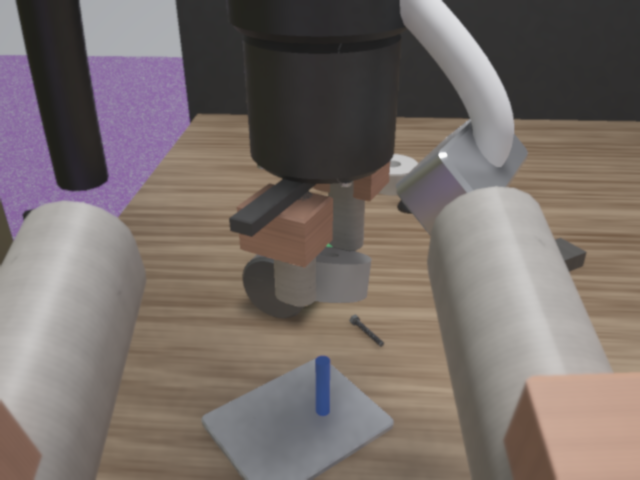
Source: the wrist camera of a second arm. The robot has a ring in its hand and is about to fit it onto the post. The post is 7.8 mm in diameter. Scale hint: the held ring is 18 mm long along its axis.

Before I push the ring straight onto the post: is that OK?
Not yet. Tilt the ring's back end 6 deg left and 20 deg towards the camera, pivoting on its lower end. Then slide it straight on.
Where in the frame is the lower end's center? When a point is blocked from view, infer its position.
[323, 290]
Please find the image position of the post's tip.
[322, 360]
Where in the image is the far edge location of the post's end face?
[322, 355]
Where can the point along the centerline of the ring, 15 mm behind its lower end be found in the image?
[327, 260]
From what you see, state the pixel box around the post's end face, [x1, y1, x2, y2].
[315, 355, 330, 365]
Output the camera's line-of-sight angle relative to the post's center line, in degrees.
48 deg
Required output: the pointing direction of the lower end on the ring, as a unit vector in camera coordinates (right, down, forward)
[-0.11, 0.98, 0.17]
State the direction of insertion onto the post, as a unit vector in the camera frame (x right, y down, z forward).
[0.00, 0.86, 0.50]
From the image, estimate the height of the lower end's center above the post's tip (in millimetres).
43.0 mm
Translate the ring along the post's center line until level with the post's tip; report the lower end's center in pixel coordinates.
[323, 359]
